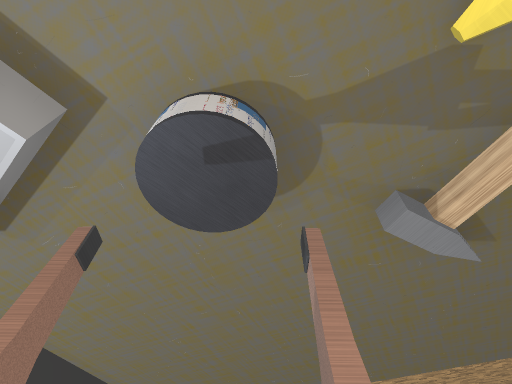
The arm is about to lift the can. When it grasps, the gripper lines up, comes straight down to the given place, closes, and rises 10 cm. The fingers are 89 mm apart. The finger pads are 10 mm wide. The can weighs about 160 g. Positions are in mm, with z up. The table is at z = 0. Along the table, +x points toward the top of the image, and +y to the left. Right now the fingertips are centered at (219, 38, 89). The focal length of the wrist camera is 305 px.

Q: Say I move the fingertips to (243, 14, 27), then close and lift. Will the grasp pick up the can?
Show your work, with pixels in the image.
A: Open fingertips: (177, 125) and (337, 125)
Their height above the table: 27 mm
Way in: a finger hits the can at (174, 139).
Answer: No.
